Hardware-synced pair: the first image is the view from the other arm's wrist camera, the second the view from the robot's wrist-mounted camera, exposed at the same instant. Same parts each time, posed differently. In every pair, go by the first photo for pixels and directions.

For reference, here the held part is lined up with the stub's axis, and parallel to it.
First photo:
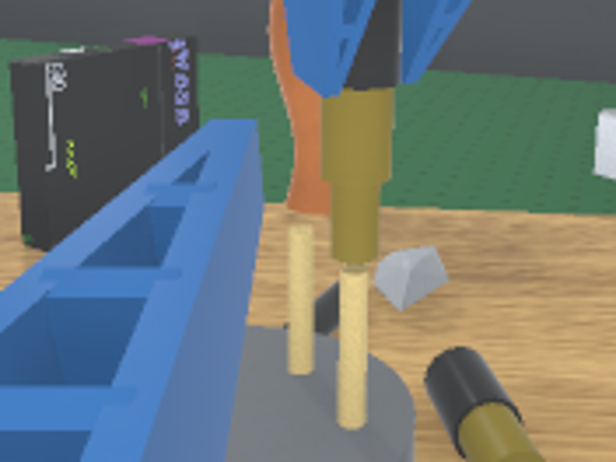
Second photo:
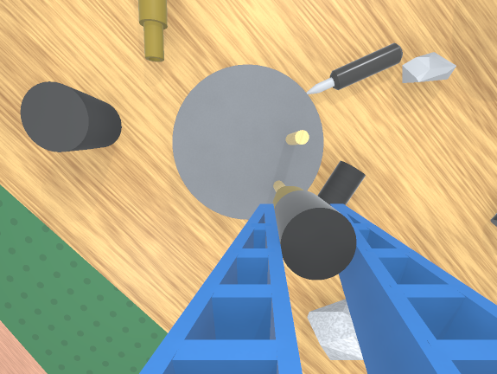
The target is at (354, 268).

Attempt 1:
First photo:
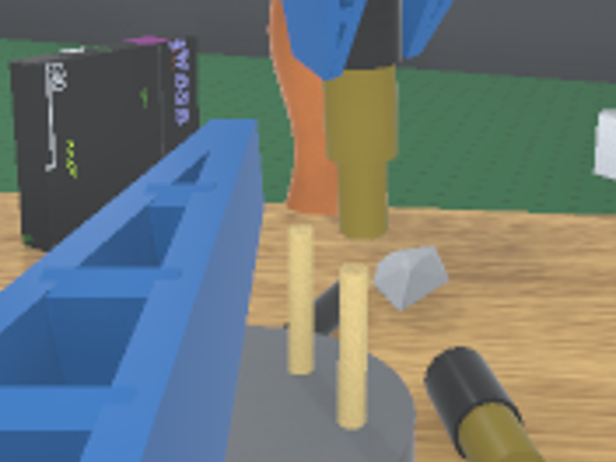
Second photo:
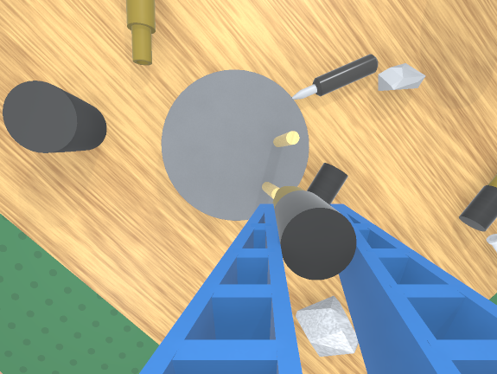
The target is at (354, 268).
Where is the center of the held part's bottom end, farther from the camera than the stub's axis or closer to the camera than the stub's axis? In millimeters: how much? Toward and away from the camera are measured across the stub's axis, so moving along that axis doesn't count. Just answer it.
farther, 1.5 mm
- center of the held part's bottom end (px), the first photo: (363, 230)
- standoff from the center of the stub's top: 9.0 mm

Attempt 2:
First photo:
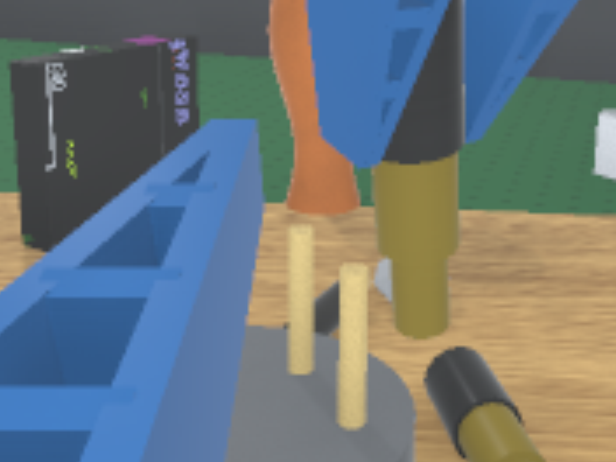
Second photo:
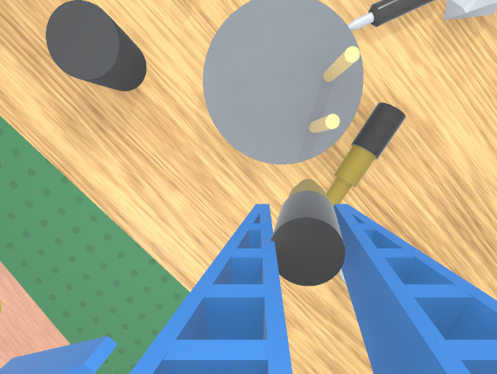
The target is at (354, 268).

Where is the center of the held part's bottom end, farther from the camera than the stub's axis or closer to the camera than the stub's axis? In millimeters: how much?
closer, 30.0 mm
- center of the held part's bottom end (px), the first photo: (421, 322)
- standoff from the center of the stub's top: 1.2 mm

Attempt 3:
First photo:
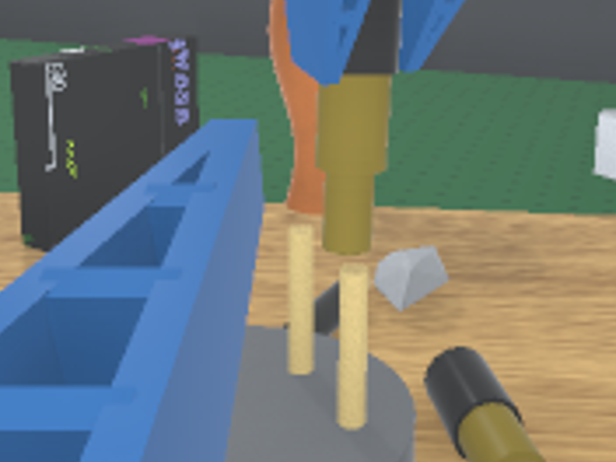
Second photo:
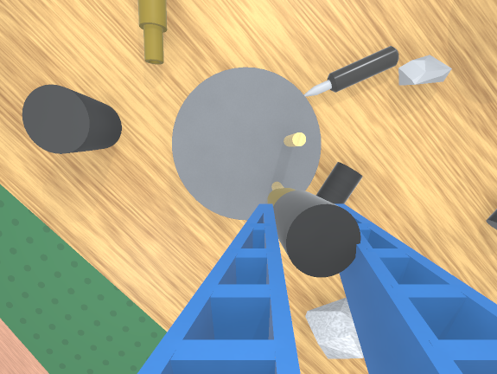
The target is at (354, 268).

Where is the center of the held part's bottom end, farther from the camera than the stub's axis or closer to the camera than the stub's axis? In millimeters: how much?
closer, 2.1 mm
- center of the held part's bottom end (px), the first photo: (346, 248)
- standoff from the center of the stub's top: 5.9 mm
